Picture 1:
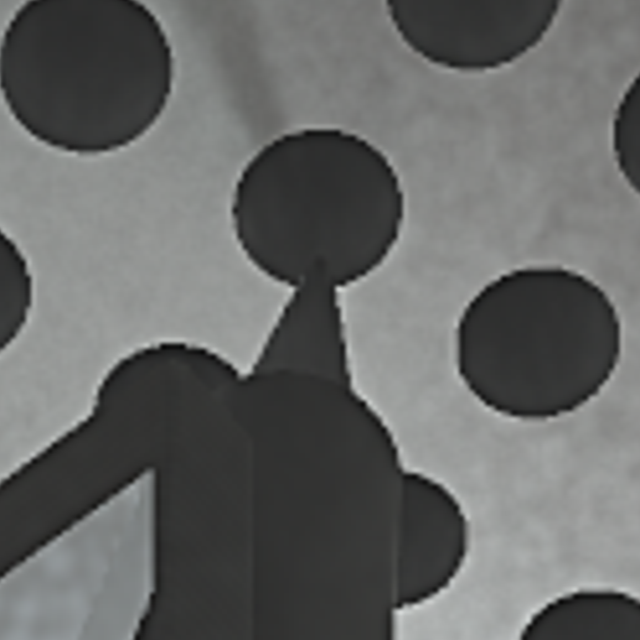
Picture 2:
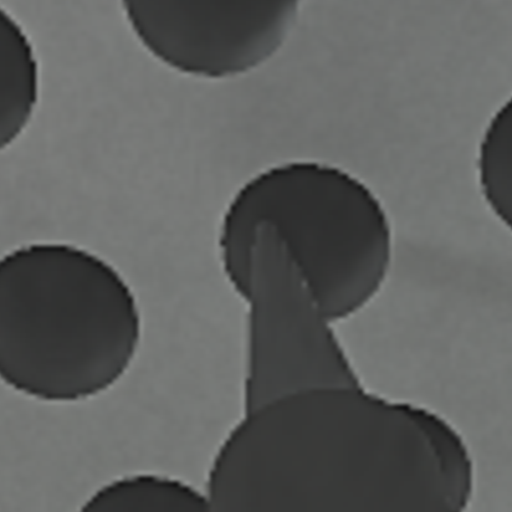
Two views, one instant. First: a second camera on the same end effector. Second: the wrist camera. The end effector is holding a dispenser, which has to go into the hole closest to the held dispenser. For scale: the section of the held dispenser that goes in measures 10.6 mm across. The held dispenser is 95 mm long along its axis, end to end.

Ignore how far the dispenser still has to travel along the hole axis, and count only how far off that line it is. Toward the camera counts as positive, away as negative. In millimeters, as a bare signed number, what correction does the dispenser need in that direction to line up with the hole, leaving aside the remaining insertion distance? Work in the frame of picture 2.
-1.8
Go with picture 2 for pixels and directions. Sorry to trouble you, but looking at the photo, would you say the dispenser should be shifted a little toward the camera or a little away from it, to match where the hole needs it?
away
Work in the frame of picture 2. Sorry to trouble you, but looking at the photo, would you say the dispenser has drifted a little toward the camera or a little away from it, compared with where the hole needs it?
toward
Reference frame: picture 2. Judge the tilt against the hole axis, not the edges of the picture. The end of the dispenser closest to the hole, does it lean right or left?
It leans left.
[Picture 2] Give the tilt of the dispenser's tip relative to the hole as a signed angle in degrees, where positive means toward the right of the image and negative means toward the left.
-8°
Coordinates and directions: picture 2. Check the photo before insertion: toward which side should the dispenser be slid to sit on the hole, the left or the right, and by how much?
The right, 3.3 mm
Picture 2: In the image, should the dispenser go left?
No
